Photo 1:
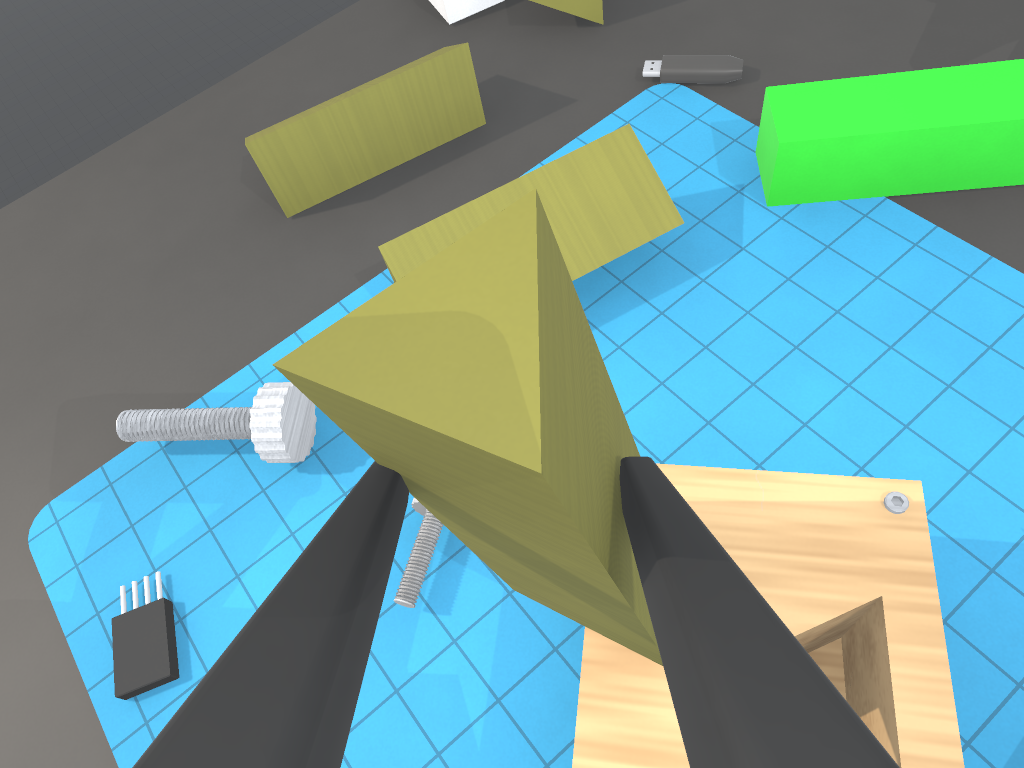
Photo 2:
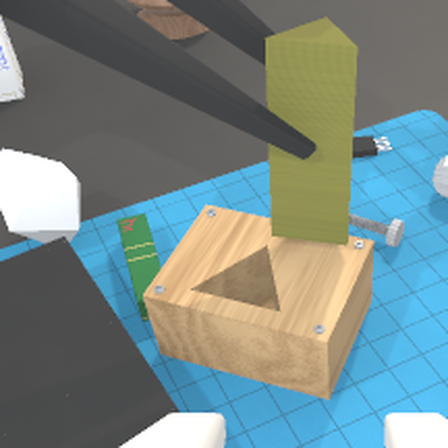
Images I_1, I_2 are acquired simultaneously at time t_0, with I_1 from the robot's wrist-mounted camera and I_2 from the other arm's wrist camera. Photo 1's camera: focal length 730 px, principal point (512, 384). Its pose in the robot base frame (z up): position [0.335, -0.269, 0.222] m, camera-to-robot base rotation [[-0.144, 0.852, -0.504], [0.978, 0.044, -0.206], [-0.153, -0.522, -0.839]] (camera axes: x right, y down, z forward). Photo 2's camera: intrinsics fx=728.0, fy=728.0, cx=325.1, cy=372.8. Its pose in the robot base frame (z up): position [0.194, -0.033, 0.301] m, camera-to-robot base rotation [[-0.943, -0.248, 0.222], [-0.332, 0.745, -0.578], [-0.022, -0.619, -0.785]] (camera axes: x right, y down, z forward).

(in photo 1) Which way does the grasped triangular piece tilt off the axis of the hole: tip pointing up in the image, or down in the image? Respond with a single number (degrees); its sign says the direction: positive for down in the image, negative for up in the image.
1

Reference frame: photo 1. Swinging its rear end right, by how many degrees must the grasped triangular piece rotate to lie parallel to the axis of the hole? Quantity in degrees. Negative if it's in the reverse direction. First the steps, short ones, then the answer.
Tip at (611, 580)
50 mm back along its center line: (542, 477)
If it were straight, that would be at (598, 476)
The difference has a component of 56.3 px left
At about 6.99 px/mm, that's 56.3 / 6.99 = 8.1 mm
Its rear end leans asin(8.1 / 50) = 9° that way, so its tip points right
So: 9

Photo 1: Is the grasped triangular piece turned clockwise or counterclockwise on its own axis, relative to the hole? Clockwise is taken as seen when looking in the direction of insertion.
counterclockwise

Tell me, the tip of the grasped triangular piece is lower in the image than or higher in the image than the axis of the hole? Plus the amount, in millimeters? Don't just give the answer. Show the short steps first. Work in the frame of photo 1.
Tip at (611, 580), hole at (820, 708)
Gap along the axis ≈ 3.5 mm
Pushed straight in, it lands at (612, 585)
Its miss has a component of 130.3 px up in the image
Scale that way ≈ 5.47 px/mm
Offset = 130.3 / 5.47 = 23.8 mm
So: higher, 23.8 mm
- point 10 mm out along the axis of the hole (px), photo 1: (832, 700)
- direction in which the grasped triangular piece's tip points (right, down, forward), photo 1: [0.31, 0.51, 0.80]
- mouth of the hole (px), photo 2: (246, 281)
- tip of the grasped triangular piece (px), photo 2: (313, 229)
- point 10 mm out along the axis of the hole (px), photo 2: (243, 264)
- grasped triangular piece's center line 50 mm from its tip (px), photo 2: (315, 126)
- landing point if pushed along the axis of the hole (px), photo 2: (314, 234)

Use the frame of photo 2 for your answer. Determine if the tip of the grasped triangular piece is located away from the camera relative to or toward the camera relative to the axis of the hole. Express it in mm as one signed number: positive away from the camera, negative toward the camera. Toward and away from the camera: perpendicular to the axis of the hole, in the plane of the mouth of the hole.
27.0
